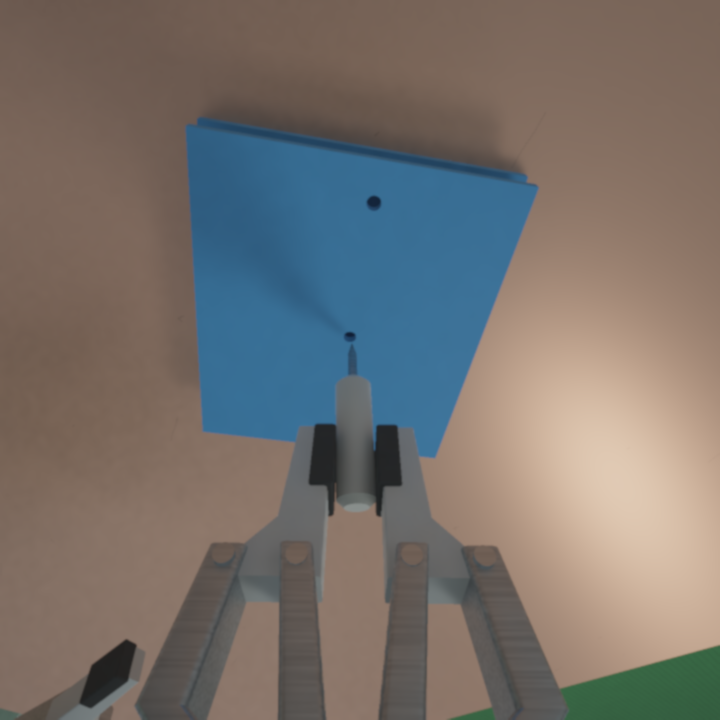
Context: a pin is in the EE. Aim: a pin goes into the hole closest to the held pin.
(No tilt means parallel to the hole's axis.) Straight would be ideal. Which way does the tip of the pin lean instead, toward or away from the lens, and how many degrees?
Toward the lens, 17°
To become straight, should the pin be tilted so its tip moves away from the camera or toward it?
It should be tilted so its tip moves away from the camera.
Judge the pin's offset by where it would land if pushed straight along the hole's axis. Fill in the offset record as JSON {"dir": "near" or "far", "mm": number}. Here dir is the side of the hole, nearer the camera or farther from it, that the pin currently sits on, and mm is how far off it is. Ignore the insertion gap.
{"dir": "far", "mm": 1.5}
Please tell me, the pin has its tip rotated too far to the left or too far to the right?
Too far to the left.
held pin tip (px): (351, 344)
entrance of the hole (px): (349, 337)
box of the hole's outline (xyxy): [343, 331, 356, 342]
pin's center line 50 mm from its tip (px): (356, 494)
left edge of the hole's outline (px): (343, 336)
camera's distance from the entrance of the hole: 15.2 cm
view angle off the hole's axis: 34 deg
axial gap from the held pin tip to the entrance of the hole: 1.8 mm
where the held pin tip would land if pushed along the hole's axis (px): (351, 340)
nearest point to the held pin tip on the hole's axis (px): (349, 340)
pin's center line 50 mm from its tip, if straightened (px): (348, 462)
